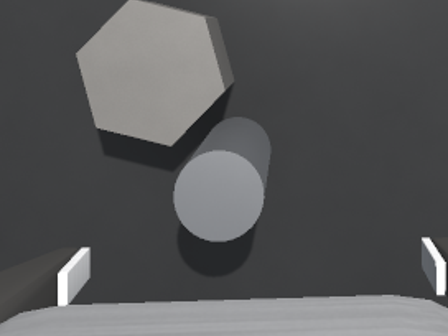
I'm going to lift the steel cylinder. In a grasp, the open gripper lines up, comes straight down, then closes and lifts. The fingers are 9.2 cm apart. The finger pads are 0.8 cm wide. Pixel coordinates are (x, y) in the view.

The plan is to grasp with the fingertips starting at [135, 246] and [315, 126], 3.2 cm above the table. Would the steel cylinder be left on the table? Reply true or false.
false
